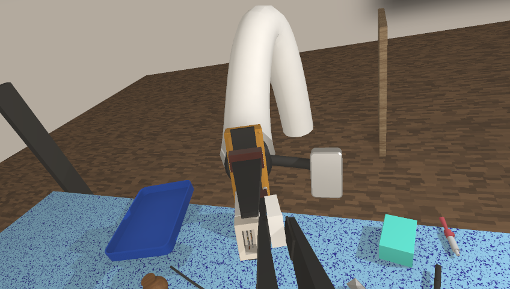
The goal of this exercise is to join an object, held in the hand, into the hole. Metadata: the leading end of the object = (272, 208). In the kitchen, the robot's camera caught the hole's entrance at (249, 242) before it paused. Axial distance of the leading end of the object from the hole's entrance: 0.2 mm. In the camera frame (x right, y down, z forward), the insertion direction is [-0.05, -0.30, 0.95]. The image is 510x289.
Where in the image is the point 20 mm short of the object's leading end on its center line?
(276, 227)
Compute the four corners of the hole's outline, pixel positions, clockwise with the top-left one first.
(241, 231), (254, 229), (257, 253), (245, 254)
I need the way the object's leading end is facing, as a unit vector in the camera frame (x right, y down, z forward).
[-0.05, -0.30, 0.95]
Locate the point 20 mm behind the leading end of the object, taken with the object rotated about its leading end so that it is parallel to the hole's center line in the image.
(276, 227)
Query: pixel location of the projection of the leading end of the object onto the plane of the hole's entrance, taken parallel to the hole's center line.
(272, 207)
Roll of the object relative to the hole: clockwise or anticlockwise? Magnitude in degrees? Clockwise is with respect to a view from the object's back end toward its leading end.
Anticlockwise, 2 degrees
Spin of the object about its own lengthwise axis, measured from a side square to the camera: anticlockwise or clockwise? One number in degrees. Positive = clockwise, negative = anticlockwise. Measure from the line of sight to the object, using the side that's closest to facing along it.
3
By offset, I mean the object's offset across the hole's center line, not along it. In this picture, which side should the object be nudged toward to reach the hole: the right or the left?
It should be nudged toward the left.
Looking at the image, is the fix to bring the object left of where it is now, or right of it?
The fix is to bring it left.
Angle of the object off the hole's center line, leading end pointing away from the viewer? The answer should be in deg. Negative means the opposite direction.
0
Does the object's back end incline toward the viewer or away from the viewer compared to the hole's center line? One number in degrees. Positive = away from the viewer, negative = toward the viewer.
0
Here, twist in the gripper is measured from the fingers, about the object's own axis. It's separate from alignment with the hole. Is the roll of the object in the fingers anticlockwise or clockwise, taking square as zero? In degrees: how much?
Anticlockwise, 12 degrees
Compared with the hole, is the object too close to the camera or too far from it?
Too close
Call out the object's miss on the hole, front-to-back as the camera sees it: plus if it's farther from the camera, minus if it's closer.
-23.0 mm
